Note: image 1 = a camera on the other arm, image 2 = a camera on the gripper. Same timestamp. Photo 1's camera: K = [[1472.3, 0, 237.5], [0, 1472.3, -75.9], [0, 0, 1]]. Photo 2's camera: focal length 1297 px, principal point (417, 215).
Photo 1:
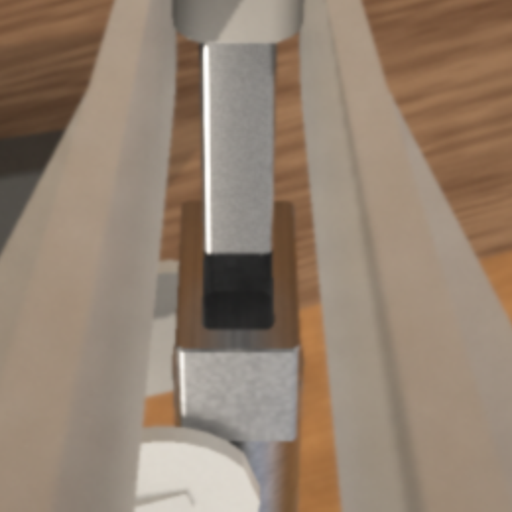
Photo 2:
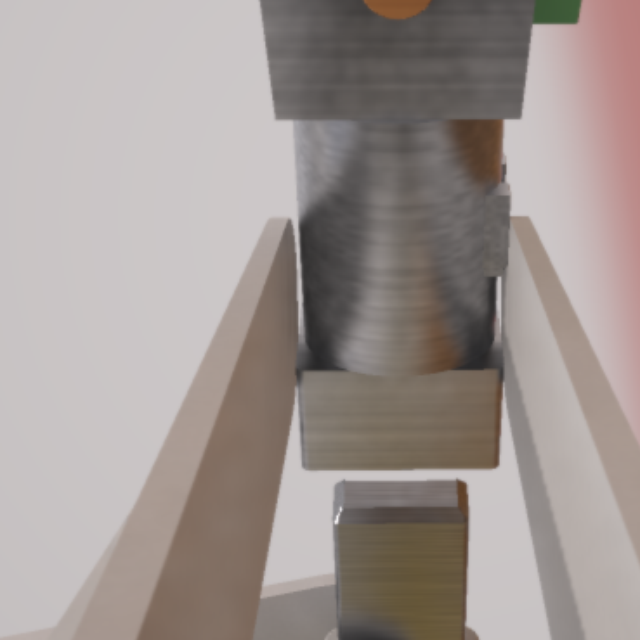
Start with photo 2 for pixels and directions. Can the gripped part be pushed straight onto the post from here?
Yes. It's lined up and straight, so slide it straight on.
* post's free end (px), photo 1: (238, 205)
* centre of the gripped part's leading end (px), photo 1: (238, 270)
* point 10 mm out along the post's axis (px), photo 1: (238, 265)
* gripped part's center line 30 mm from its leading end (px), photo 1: (238, 429)
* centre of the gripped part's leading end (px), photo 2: (400, 432)
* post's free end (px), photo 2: (400, 493)
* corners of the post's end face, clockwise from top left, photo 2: (341, 478), (459, 477), (461, 508), (340, 509)
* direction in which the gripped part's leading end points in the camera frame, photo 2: [0.00, 0.85, 0.53]
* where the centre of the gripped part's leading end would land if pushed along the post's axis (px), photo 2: (400, 493)
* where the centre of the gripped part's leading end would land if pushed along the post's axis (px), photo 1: (238, 205)
